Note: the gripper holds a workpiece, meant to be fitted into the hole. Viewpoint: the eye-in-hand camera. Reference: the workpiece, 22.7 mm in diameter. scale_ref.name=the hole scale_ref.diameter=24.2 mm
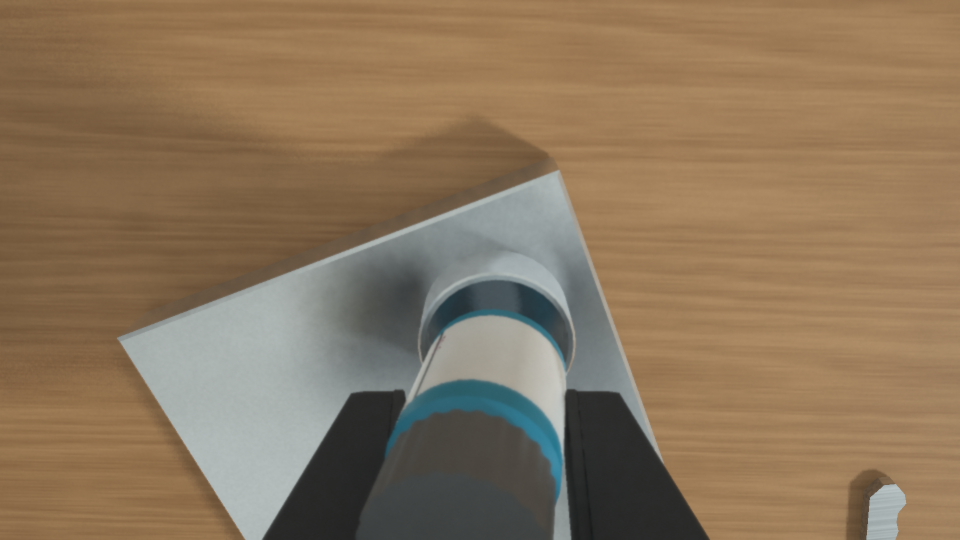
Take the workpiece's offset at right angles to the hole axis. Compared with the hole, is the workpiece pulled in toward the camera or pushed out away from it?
Pushed out
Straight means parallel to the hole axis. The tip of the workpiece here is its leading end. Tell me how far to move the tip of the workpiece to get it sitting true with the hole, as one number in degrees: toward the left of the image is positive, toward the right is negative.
7.6°
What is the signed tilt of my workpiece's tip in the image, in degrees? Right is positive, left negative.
7.6°
